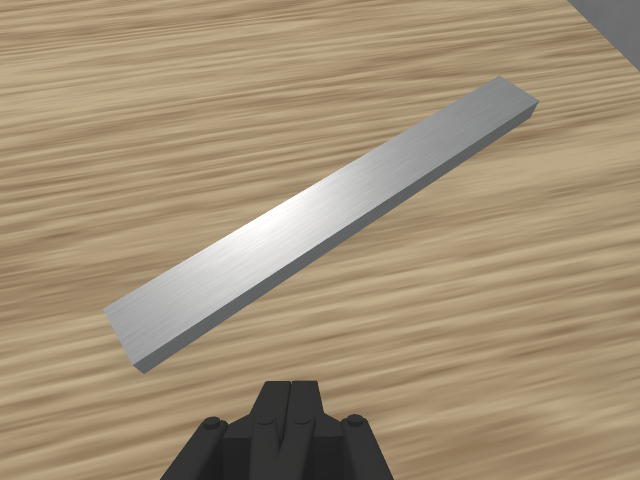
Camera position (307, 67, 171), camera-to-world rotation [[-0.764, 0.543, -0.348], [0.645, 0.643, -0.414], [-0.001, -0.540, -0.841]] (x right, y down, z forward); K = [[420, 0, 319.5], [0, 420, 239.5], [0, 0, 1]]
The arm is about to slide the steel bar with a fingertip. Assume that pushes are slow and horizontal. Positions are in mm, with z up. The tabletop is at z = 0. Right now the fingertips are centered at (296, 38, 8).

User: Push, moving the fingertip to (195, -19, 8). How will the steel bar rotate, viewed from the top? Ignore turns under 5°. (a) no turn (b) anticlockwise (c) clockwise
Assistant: a

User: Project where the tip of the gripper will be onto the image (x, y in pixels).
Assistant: (379, 183)
